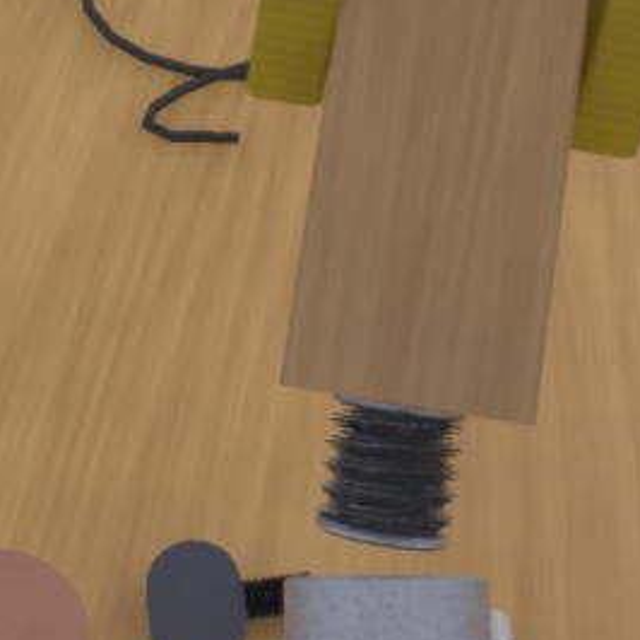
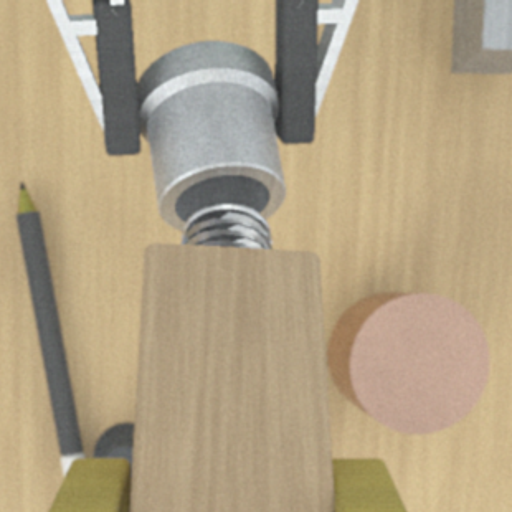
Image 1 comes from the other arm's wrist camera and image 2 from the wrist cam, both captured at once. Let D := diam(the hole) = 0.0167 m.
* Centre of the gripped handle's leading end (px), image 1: (380, 536)
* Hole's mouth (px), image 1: (386, 577)
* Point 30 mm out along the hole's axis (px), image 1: (380, 309)
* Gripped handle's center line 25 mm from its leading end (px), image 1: (412, 316)
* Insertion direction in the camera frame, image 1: [0.00, 0.95, -0.32]
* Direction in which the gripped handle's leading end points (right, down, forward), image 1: [-0.15, 0.98, -0.13]
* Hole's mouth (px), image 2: (222, 202)
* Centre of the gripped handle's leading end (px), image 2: (226, 232)
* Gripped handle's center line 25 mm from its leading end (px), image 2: (226, 349)
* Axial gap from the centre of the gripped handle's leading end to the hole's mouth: 4.4 mm
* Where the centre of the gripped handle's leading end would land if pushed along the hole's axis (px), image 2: (223, 210)
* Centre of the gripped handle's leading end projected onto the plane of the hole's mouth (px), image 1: (381, 577)
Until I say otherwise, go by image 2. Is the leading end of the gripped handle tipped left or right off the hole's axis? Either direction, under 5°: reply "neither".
Right
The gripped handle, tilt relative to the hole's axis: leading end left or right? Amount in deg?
7° right
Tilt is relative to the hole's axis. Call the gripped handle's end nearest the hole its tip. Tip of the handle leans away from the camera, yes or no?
Yes
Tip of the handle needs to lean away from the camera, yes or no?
No
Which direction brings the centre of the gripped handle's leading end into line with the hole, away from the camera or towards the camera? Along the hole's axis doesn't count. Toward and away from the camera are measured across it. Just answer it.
Towards
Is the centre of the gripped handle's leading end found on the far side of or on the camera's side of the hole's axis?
Far side
